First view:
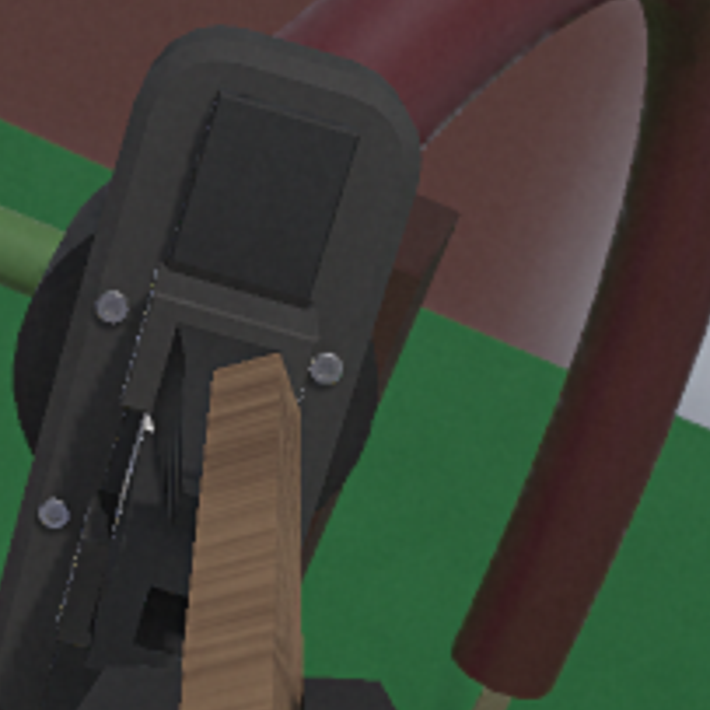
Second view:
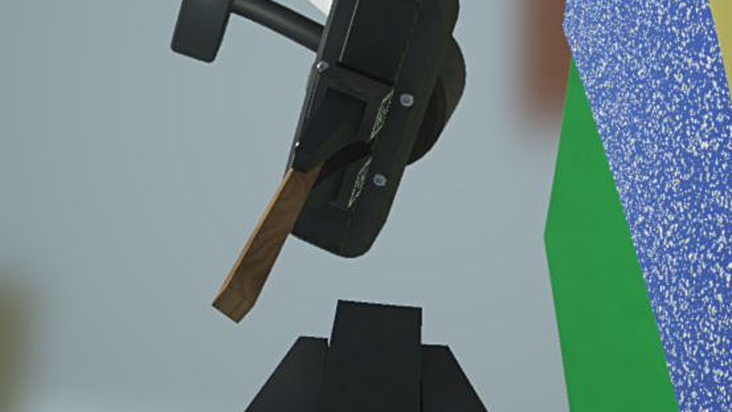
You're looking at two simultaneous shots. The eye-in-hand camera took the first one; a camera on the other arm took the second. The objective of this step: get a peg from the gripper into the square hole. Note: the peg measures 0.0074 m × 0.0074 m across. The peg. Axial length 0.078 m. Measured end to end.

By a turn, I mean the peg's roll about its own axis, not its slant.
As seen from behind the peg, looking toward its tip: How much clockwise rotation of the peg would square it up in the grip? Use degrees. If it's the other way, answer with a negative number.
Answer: 21
